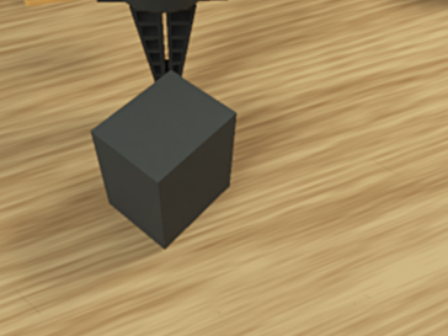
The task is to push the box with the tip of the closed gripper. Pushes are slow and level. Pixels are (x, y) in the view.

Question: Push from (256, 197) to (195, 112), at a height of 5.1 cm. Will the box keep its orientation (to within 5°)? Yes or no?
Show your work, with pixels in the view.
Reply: In the view, it goes mostly up.
The center of mass is at (167, 161). Projected to the push's height, it's at (167, 154).
The push's line passes right of the center of mass.
Pushing up, right of the center of mass, turns it counterclockwise.
Answer: No
